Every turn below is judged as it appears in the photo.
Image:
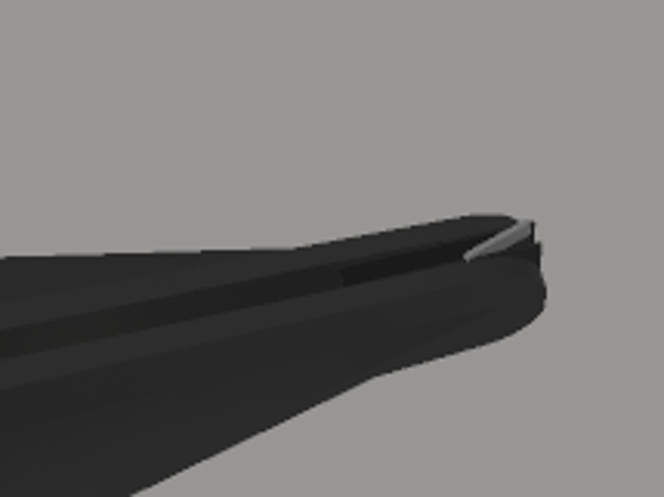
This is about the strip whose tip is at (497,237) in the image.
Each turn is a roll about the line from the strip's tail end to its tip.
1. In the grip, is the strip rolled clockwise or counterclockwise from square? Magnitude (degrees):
17° counterclockwise
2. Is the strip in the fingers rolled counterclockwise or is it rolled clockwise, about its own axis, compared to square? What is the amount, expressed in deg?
17° counterclockwise
